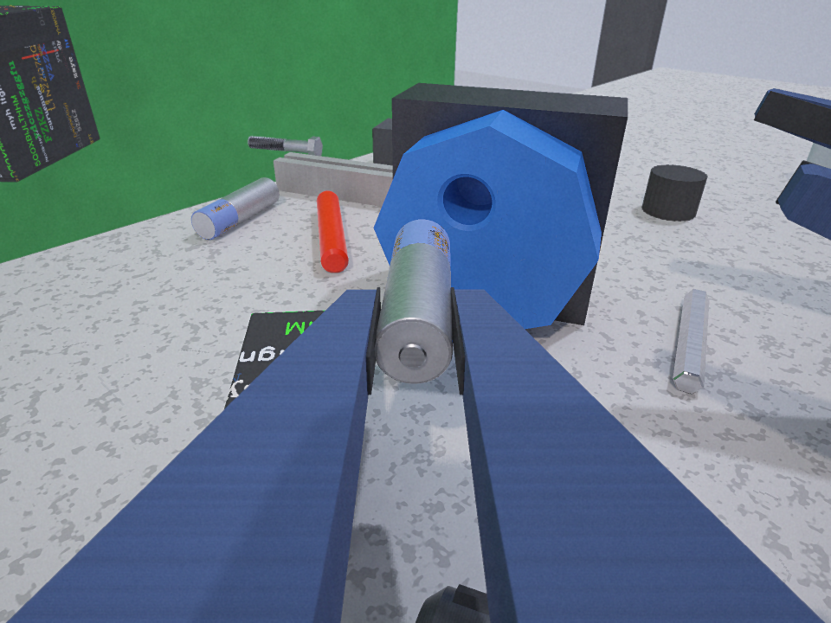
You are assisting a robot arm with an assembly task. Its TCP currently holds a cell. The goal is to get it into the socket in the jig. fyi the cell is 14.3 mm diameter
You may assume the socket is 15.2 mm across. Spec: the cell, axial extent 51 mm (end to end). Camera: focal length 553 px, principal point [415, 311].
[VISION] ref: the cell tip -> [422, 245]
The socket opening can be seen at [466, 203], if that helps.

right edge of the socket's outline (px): [491, 206]
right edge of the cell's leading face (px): [450, 246]
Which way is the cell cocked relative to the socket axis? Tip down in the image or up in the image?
down
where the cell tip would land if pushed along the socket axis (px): [453, 203]
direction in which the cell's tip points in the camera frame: [0.05, -0.49, 0.87]
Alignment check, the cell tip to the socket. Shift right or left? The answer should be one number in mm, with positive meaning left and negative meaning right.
-4.0
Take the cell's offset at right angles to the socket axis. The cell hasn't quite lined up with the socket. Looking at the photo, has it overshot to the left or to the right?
It has overshot to the left.
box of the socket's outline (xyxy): [441, 178, 491, 226]
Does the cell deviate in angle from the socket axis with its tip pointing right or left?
left
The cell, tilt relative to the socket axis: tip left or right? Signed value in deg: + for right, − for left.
-15
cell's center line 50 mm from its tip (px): [412, 353]
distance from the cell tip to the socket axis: 4.1 mm
